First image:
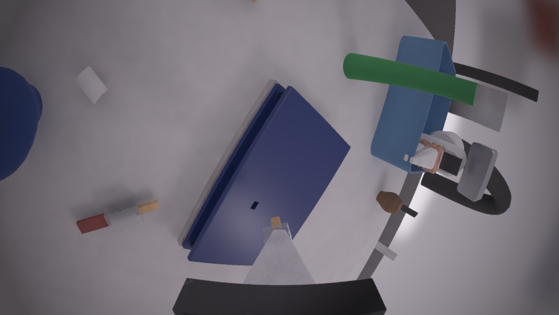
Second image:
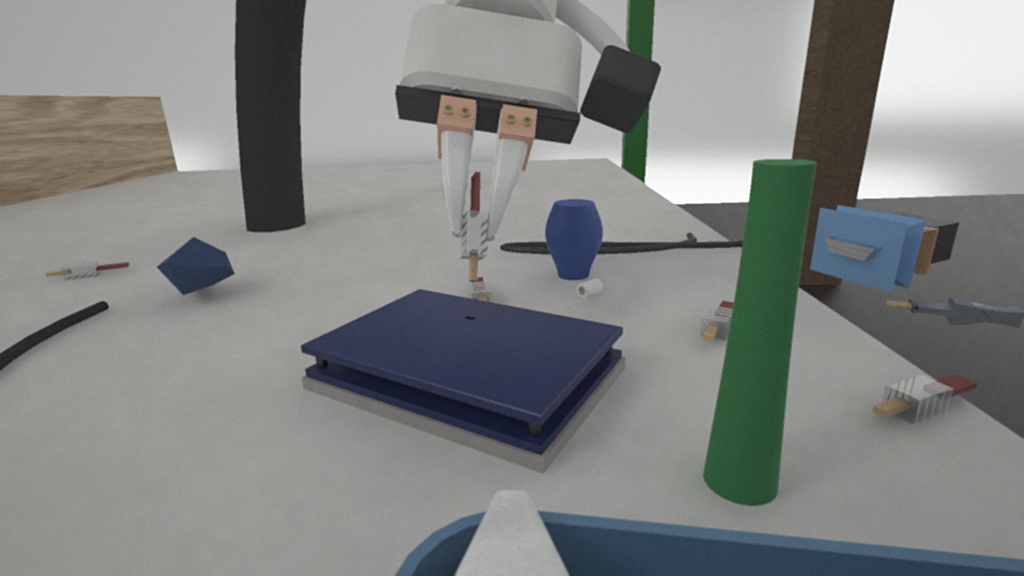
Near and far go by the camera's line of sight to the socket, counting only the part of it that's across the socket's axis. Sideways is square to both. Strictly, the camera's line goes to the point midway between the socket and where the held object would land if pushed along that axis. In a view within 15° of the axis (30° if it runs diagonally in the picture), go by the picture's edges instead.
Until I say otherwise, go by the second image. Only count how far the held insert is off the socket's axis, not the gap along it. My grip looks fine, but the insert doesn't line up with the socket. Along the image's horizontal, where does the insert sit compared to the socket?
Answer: To the right of it.
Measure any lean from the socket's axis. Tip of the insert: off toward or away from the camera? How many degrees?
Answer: Toward, 30°
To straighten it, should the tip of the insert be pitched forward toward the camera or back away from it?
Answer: The tip should be pitched back away from the camera.
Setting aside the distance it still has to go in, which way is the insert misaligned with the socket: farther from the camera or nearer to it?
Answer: Nearer
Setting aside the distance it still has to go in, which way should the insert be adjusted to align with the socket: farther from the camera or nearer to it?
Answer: Farther
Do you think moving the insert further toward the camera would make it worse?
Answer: Yes
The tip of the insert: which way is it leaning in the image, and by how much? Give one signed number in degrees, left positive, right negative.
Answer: 5°
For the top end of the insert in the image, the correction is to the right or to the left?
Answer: left
